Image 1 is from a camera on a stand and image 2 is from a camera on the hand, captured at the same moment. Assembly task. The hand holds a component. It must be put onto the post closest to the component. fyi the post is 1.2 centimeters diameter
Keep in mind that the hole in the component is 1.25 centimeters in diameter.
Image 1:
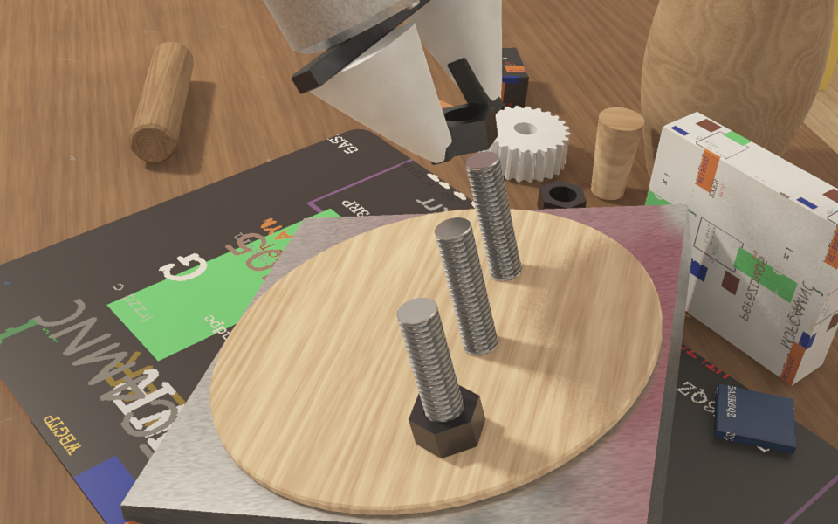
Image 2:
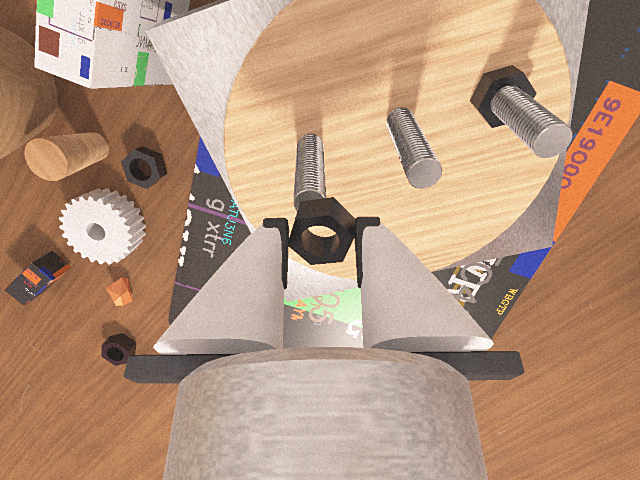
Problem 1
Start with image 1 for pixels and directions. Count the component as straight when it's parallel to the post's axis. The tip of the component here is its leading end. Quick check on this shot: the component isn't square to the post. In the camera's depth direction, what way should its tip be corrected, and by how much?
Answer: Away from the camera, 7°
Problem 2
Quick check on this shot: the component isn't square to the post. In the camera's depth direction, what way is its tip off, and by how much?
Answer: Toward the camera, 7°
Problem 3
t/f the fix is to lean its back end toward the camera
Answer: true
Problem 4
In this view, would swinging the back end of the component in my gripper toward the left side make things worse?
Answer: No
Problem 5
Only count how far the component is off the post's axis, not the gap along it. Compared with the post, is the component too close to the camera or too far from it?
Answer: Too close
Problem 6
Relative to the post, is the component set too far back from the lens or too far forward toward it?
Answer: Too far forward toward the lens, 3 mm.
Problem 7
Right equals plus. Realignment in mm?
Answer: 4 mm
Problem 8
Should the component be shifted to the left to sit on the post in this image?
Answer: No
